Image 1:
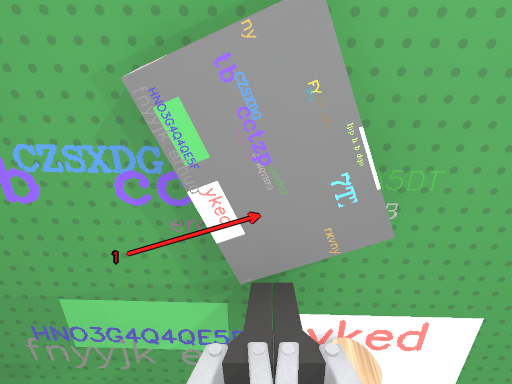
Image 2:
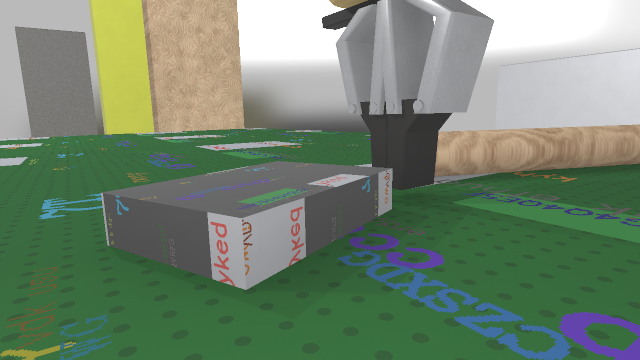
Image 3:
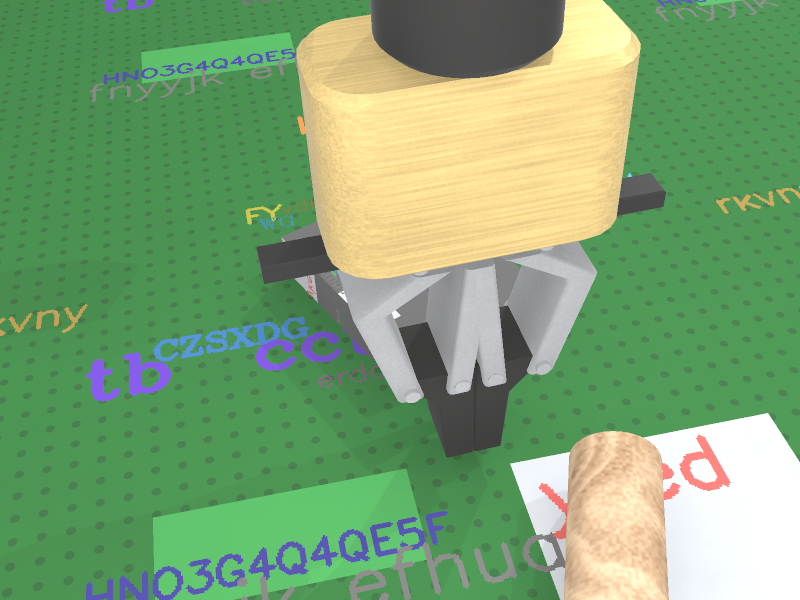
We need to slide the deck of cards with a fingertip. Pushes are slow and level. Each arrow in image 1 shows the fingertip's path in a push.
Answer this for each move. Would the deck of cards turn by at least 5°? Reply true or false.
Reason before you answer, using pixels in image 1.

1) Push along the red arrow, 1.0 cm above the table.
Center of mass: [271, 155]
Path: [128, 253] to [258, 215]
Looking along the push, its line passes 2.1 cm right of the center of mass.
Pushing on the right turns it counterclockwise.
Answer: true
